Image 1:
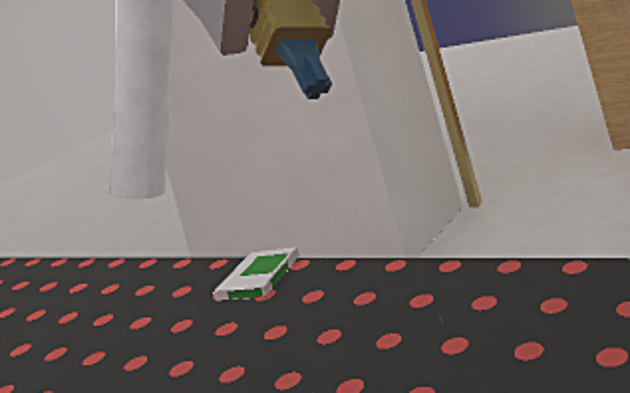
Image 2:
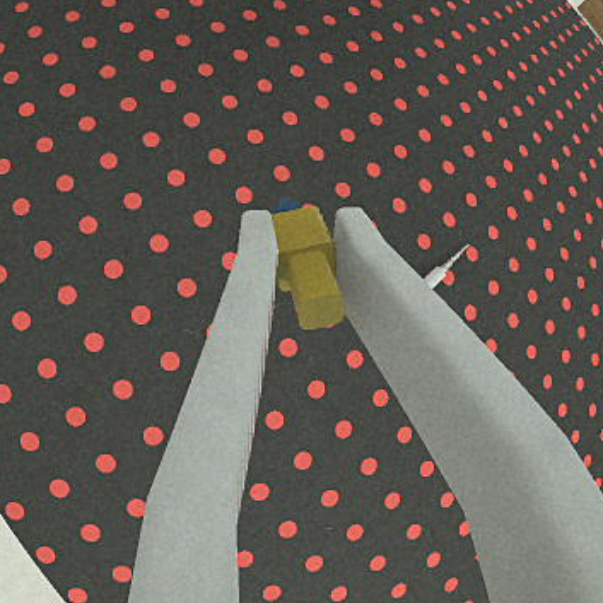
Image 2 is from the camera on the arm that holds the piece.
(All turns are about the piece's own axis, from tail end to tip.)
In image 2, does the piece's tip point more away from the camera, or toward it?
Away
